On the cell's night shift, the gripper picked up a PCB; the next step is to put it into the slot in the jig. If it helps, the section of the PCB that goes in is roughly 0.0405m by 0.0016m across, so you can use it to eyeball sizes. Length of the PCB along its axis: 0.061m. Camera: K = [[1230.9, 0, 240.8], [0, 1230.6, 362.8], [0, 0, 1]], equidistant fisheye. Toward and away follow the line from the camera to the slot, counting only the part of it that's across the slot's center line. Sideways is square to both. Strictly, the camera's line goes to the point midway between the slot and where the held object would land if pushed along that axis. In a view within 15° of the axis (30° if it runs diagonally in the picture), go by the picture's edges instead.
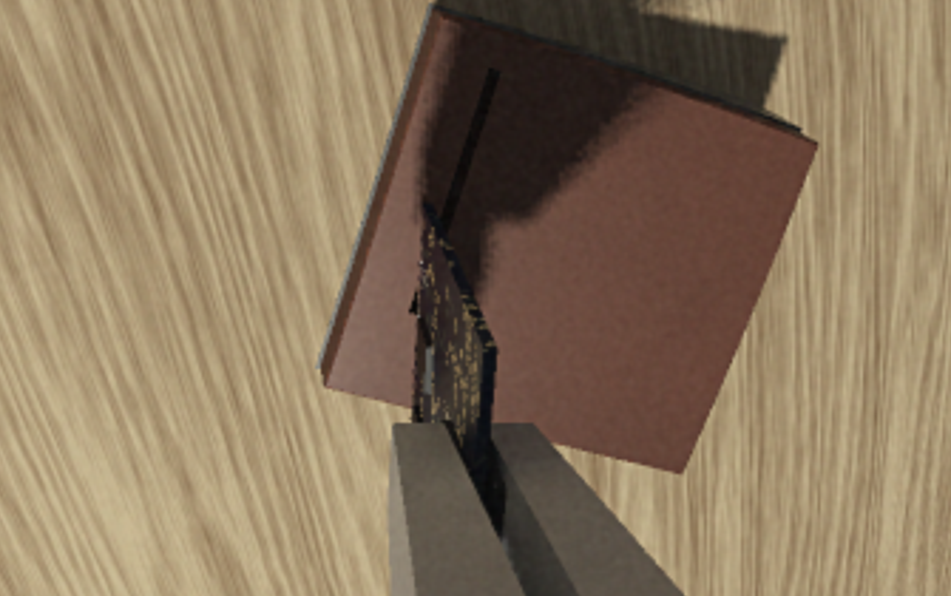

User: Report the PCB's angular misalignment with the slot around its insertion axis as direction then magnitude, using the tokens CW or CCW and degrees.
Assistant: CCW 15.0

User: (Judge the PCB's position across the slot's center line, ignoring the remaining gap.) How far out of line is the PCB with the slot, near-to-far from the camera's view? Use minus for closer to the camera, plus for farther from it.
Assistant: +17.0 mm

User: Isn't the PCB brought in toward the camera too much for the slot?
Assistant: No

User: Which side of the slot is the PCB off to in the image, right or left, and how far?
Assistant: Left, 13.4 mm

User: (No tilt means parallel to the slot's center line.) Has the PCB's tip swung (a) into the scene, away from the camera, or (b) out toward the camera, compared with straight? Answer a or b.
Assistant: a

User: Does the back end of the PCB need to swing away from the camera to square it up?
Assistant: Yes

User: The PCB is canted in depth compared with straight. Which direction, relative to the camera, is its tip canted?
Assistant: Away from the camera
